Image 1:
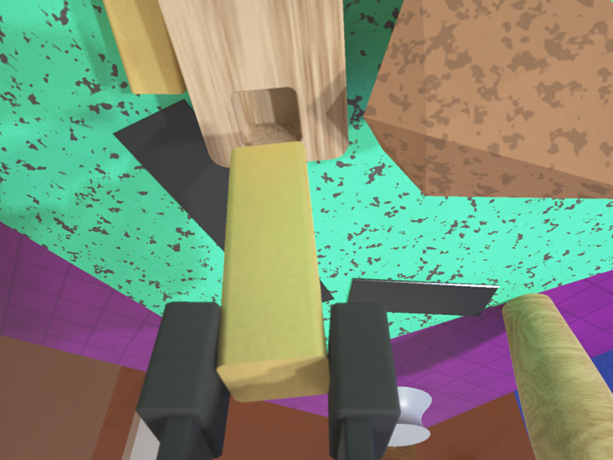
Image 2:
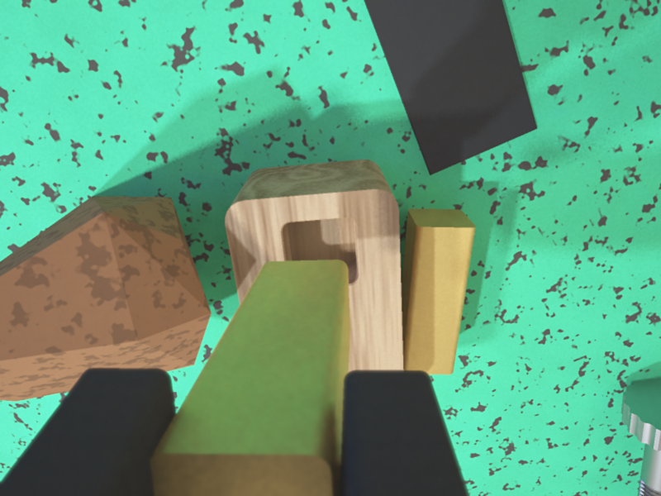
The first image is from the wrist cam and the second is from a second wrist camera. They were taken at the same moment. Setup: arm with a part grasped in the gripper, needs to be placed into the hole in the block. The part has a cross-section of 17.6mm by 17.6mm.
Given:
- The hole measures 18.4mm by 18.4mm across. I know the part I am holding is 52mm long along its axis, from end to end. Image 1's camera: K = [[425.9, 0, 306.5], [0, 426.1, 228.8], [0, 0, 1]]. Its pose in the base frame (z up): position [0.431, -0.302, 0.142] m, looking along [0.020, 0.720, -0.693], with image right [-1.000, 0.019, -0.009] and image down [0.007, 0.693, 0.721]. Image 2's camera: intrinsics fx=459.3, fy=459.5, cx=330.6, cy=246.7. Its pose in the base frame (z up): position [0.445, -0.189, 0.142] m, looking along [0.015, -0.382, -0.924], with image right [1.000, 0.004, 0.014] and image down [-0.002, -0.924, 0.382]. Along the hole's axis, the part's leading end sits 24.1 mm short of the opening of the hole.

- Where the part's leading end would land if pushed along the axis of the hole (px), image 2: [309, 254]
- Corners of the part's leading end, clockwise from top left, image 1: [229, 148], [304, 140], [309, 193], [243, 200]
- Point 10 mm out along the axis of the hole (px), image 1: [264, 139]

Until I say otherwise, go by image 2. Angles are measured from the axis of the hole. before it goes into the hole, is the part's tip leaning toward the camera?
no

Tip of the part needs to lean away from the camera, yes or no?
No
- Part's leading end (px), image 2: [306, 300]

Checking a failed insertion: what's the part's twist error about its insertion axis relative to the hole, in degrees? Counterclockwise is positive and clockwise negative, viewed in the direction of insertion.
-2°

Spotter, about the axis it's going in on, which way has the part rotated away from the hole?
Clockwise
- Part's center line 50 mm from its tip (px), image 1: [277, 368]
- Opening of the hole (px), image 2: [321, 254]
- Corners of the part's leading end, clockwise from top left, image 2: [260, 261], [347, 259], [350, 337], [268, 338]
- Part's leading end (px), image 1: [271, 172]

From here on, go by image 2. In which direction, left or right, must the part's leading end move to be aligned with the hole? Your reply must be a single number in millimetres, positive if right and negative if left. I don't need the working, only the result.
2.9

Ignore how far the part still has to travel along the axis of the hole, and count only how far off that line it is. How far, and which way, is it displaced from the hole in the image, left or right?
2.9 mm left

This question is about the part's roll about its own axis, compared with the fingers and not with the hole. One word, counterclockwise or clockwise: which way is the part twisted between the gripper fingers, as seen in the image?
counterclockwise
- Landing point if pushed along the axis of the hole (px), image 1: [277, 119]
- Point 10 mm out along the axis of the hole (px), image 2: [321, 271]
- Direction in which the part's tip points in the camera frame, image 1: [-0.07, -0.76, 0.64]
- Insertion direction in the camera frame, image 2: [-0.01, -0.38, 0.92]
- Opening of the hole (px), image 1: [267, 119]

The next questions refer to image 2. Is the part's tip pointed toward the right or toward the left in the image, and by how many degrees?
Toward the right, 5°

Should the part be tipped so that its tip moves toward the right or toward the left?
Its tip should move toward the left.

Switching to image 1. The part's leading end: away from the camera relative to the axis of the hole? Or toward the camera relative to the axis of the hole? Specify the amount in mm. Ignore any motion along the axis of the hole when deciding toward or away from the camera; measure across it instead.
Toward, 0.5 mm

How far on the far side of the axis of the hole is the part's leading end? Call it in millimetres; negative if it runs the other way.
-0.5
